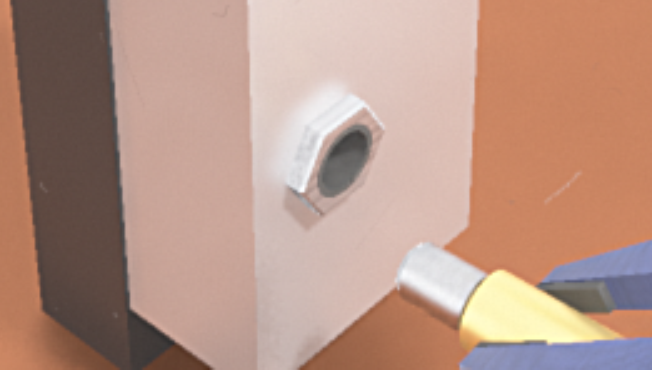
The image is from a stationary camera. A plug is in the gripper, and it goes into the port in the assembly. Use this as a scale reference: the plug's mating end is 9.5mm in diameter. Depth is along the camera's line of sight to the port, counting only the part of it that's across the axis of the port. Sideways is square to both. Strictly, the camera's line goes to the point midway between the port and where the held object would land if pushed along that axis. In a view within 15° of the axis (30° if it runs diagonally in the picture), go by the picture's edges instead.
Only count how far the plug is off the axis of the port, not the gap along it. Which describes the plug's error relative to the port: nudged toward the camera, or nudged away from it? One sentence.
It's nudged away from the camera.
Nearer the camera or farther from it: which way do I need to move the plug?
Nearer the camera.
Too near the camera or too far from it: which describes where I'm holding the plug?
Too far from it.
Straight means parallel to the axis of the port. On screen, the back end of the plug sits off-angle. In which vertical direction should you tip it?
Down
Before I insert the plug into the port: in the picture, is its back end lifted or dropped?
Lifted
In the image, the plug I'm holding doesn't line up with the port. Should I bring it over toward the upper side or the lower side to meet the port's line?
upper
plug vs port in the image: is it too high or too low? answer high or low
low
